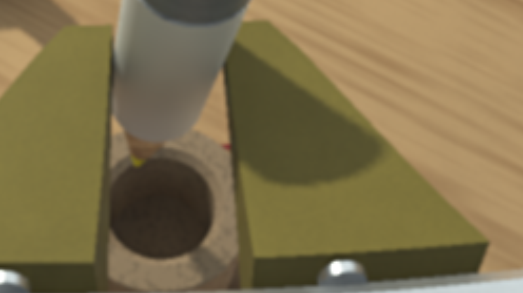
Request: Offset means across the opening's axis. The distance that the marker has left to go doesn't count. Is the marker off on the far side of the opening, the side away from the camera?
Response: Yes
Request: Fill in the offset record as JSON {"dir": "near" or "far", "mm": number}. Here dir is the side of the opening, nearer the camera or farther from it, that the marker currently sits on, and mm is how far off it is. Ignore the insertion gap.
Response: {"dir": "far", "mm": 6}
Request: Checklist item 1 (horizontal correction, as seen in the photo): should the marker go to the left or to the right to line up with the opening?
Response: Right
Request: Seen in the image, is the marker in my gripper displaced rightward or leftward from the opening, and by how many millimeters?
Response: Leftward, 6 mm
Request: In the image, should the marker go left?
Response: No
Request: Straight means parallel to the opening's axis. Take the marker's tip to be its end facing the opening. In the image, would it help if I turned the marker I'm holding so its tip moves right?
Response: Yes
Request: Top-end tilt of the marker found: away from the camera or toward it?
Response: The top end is tilted 6° toward the camera.
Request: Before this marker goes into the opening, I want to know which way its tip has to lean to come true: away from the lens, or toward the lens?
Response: Toward the lens
